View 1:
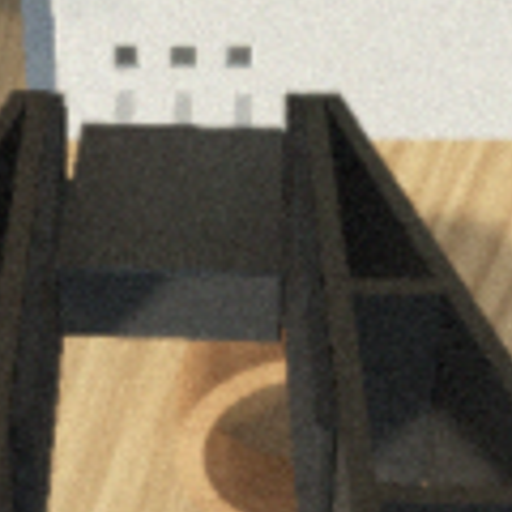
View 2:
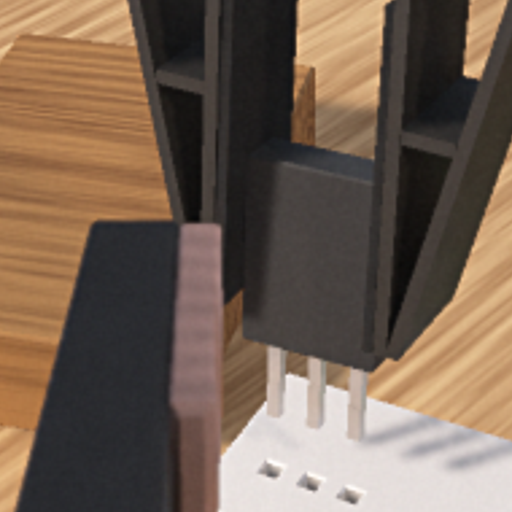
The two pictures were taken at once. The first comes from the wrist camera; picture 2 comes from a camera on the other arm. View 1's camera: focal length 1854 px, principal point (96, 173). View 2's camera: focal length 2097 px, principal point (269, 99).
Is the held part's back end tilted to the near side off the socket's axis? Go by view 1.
yes
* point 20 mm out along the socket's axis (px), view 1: (183, 194)
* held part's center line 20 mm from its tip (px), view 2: (321, 267)
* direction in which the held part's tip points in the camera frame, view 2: [-0.03, 0.93, 0.37]
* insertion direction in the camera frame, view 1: [0.04, -0.62, 0.79]
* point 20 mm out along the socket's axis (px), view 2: (311, 342)
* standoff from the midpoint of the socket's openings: 8 mm
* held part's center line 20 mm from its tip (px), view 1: (175, 215)
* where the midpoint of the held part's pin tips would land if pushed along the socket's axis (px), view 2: (315, 477)
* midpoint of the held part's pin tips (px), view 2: (315, 425)

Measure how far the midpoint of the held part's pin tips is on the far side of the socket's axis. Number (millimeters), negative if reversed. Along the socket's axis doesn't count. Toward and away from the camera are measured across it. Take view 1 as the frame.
-1

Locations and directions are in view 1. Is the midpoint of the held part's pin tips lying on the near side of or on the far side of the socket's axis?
near side
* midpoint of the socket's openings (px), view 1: (183, 56)
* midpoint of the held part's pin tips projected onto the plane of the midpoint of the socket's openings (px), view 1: (184, 49)

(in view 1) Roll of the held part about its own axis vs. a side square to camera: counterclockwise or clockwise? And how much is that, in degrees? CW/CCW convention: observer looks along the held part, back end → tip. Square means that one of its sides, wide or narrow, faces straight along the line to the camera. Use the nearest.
3 degrees counterclockwise

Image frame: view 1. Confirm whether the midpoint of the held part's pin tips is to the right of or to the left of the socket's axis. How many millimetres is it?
0 mm
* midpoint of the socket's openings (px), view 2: (311, 481)
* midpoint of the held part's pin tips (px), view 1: (184, 99)

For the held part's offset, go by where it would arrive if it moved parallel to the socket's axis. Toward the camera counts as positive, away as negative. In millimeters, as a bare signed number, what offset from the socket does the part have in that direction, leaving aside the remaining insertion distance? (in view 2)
-1

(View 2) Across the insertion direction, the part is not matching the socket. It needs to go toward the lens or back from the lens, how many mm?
Toward the lens, 1 mm.

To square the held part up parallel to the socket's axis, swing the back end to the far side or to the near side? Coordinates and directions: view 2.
near side

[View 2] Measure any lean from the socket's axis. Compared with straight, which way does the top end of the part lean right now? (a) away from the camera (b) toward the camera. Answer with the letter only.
a
